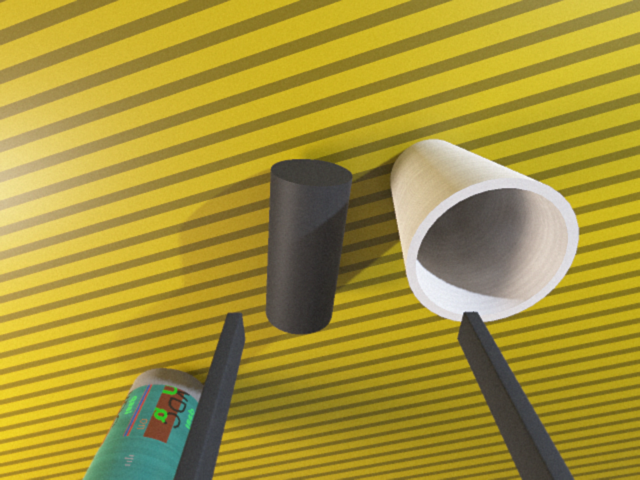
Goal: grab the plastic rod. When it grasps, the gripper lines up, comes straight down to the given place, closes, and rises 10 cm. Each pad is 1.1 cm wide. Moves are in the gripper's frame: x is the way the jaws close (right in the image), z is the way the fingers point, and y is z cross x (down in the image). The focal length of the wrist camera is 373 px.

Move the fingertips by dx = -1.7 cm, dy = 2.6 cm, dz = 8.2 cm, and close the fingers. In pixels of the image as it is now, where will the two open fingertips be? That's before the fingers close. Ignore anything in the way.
[243, 256] and [366, 255]

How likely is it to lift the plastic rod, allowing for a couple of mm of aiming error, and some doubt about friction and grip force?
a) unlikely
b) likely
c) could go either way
a
